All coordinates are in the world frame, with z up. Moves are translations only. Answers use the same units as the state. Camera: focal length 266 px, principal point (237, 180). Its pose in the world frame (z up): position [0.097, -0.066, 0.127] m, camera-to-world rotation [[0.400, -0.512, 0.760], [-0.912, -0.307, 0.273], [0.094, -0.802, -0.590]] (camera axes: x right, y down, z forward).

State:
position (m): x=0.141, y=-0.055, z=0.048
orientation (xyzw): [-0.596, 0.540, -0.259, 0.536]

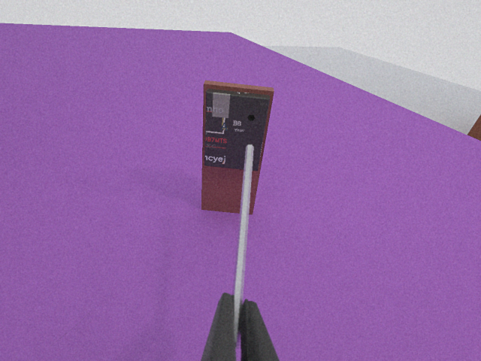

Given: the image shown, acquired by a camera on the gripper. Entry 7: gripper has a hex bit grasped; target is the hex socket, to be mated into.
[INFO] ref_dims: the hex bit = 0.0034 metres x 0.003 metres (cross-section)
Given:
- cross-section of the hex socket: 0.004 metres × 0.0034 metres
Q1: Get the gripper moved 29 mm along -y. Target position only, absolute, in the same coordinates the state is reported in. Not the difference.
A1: x=0.141, y=-0.084, z=0.048
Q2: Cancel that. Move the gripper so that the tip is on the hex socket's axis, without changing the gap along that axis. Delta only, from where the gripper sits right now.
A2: x=0.000, y=0.000, z=0.003
